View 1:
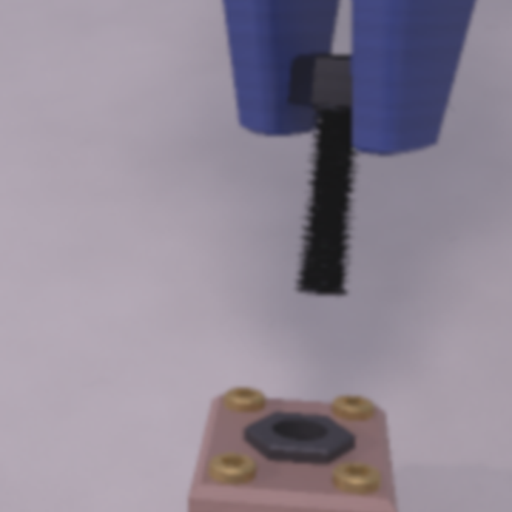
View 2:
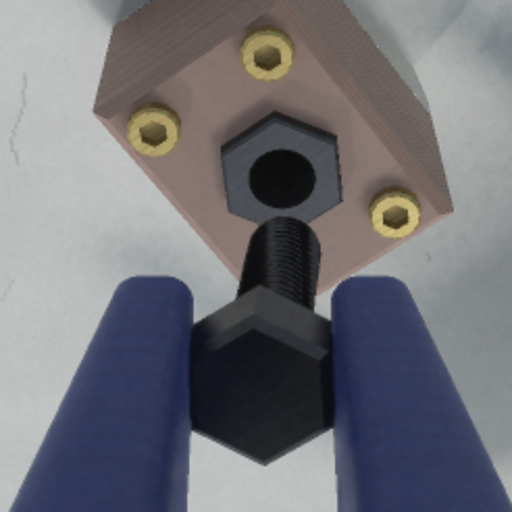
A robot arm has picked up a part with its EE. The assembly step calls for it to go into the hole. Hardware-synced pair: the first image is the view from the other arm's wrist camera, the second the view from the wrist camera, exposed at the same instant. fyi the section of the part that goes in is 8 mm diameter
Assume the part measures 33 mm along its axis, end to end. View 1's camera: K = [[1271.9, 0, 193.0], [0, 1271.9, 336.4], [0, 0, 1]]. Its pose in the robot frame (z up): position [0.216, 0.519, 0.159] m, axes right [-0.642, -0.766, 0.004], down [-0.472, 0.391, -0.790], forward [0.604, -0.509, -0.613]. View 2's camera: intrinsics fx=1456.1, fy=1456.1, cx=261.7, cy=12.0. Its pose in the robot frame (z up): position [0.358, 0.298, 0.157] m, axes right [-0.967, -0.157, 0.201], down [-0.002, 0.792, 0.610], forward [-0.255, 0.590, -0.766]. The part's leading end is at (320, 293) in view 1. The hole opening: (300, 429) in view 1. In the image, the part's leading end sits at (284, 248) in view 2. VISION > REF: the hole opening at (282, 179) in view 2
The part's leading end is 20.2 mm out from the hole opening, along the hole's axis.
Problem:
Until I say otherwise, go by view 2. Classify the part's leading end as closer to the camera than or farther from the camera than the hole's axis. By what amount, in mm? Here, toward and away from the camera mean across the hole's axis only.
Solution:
2.6 mm closer
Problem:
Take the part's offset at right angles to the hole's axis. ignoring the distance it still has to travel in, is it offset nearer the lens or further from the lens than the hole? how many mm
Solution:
nearer the lens, 2.6 mm
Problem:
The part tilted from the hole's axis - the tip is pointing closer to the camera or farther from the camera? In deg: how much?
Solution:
9.3° farther
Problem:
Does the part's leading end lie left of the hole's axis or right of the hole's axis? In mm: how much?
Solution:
0.1 mm right
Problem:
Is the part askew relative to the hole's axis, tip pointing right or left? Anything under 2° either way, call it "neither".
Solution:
right
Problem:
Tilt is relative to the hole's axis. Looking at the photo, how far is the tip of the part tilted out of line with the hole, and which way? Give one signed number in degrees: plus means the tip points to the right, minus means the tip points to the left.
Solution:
4.6°
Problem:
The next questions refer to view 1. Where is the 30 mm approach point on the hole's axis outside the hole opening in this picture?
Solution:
(314, 227)
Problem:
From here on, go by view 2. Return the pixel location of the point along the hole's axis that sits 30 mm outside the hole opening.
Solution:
(285, 322)
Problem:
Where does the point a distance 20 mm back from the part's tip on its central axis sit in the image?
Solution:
(270, 330)
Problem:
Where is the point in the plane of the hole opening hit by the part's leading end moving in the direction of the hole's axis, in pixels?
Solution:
(282, 160)
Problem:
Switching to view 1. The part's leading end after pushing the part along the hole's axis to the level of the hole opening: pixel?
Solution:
(311, 425)
